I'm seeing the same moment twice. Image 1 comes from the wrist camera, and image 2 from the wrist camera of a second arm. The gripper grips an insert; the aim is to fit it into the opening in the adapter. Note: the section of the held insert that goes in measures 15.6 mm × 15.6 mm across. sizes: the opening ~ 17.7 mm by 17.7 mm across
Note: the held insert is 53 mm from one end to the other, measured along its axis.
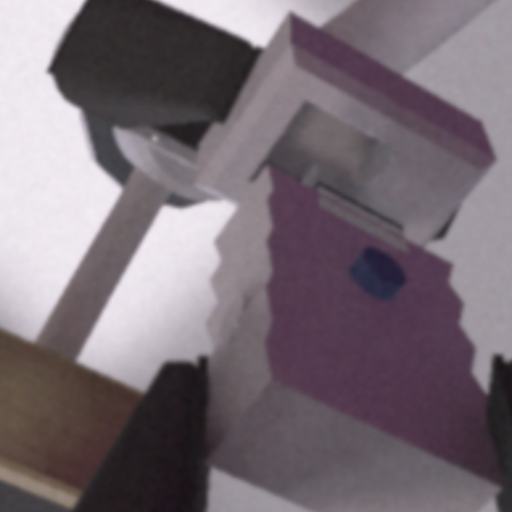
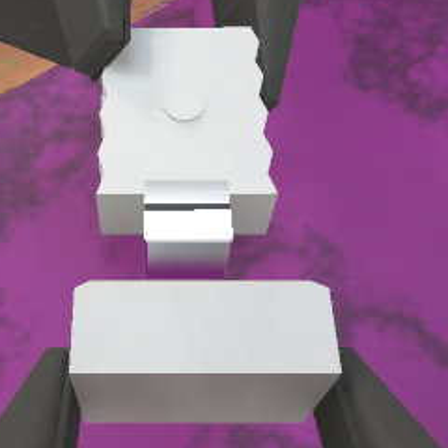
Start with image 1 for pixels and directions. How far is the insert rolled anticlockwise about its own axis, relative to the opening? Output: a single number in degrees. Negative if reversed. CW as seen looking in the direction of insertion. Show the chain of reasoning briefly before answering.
Across its tip, its midline runs from (292, 196) to (369, 236)
Matched to the opening, that would run from (292, 196) to (369, 236)
So it's rolled about 0°
Answer: 0
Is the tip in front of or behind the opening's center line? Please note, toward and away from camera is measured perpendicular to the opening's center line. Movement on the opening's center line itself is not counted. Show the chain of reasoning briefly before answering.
Image 1: tip at (330, 216), opening at (323, 166)
Image 2: tip at (186, 261), opening at (170, 311)
Let g be the gap along the axis, d the offset away from image 1's camera, and s the offset to the right in image 1
s ≈ 0.6 mm
In image 1 it looks 8.2 mm out along the axis: 0.52 g + 0.86 d = 8.2
In image 2 it looks 9.1 mm out along the axis: 0.93 g + 0.28 d - 0.23 s = 9.1
Solving: g = 8.6 mm, d = 4.3 mm
Answer: behind
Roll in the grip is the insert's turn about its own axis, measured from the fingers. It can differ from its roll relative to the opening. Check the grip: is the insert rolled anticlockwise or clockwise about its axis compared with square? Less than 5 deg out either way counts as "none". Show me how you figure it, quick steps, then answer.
Across its tip, its midline runs from (292, 196) to (369, 236)
Square in the fingers, that would run from (285, 217) to (376, 216)
So it's rolled about 32° clockwise
Answer: clockwise
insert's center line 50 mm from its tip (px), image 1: (352, 457)
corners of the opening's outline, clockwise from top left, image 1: (306, 100), (397, 150), (338, 226), (250, 180)
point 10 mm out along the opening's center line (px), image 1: (325, 198)
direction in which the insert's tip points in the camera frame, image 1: [0.00, -0.44, 0.90]
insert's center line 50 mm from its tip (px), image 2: (179, 59)
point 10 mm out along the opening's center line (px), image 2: (169, 261)
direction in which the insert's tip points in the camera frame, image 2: [0.00, 0.83, -0.55]
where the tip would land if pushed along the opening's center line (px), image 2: (188, 305)
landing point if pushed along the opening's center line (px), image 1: (328, 188)
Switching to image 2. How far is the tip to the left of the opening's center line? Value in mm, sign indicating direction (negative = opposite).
-3.3
